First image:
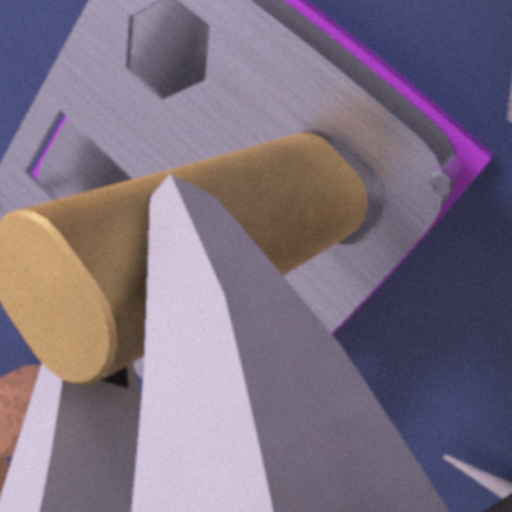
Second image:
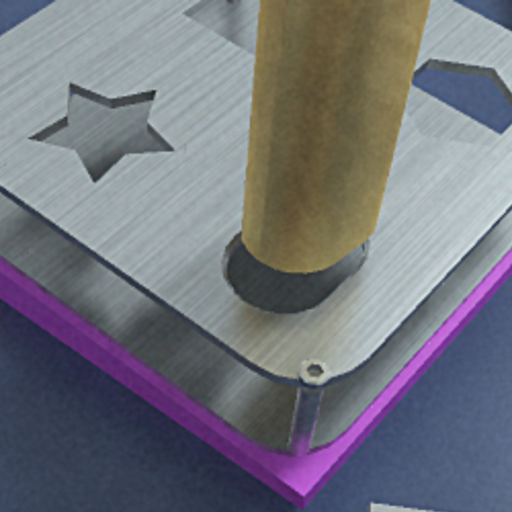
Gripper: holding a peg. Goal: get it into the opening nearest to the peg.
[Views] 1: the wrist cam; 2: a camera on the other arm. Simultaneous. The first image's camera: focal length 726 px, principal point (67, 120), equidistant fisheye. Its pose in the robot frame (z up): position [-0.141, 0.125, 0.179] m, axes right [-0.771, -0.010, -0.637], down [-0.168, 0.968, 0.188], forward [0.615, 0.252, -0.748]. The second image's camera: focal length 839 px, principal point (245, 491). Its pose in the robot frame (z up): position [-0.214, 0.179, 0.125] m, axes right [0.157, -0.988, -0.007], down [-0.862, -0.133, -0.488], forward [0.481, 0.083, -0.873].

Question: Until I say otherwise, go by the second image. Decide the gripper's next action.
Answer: Tilt the peg's rear end 7° closer to the camera, pivoting on its tip. Twist it 4° counterclockwise, as seen from its rear end. Move the peg 2 mm left and 1 mm closer to the camera. Then guide it straight in.
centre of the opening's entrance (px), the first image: (329, 188)
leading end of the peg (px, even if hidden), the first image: (319, 185)
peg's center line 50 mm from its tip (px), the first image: (219, 229)
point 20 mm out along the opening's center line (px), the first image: (306, 205)
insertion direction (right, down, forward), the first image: [0.61, -0.13, 0.78]
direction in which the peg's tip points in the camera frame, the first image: [0.70, -0.11, 0.71]
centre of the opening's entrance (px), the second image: (296, 252)
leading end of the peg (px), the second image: (309, 228)
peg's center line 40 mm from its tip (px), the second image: (341, 32)
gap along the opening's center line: 6 mm
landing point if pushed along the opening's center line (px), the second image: (306, 250)
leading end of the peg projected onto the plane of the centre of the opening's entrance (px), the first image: (326, 180)
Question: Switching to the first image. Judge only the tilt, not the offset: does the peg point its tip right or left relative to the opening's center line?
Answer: right
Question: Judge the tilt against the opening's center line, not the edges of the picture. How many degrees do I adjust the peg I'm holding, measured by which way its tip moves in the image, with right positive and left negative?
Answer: -7°
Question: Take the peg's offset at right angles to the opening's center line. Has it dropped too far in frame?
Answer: No
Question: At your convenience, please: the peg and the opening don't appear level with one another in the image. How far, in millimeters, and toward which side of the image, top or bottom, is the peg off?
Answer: Toward the top, 2 mm
